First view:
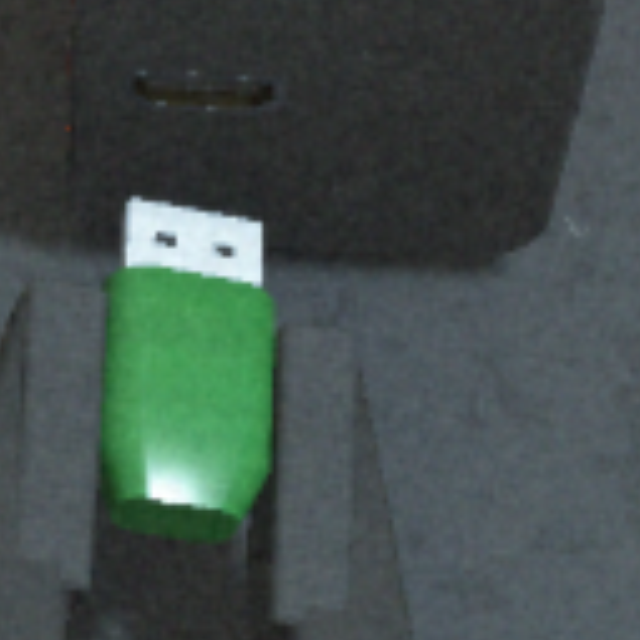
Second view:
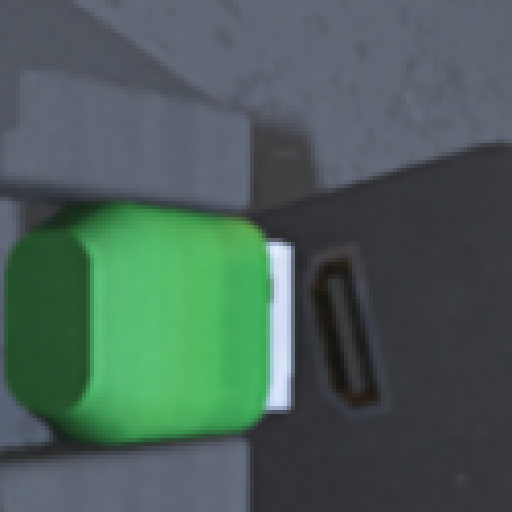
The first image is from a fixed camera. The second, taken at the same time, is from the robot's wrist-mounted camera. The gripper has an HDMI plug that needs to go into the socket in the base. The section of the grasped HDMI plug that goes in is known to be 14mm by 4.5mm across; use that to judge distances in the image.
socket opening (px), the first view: (203, 93)
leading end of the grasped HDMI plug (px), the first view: (190, 220)
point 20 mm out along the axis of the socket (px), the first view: (195, 263)
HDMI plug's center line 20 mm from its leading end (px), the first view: (181, 392)
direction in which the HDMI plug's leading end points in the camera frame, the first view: [0.07, -0.91, 0.40]
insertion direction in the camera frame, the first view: [0.07, -0.92, 0.38]
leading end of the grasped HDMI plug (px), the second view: (268, 326)
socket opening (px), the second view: (342, 334)
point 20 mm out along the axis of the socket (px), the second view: (241, 334)
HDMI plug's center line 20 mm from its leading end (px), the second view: (152, 323)
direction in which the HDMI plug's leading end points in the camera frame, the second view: [0.40, 0.00, 0.92]
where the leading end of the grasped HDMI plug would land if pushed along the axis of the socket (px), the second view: (342, 326)
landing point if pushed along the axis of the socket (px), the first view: (196, 92)

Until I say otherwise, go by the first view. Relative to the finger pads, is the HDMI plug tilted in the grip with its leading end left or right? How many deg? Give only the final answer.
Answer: 0.5° right

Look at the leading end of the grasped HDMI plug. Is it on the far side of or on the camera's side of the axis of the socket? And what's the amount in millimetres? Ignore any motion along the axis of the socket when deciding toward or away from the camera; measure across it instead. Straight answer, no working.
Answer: 0 mm

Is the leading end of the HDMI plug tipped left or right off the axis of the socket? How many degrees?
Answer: 0.0°

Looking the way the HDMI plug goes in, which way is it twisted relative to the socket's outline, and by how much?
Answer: Clockwise, 14.0°

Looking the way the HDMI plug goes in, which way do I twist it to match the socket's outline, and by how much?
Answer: Counterclockwise, 14.0°

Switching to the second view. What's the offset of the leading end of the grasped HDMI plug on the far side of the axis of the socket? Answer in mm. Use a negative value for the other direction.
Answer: 0
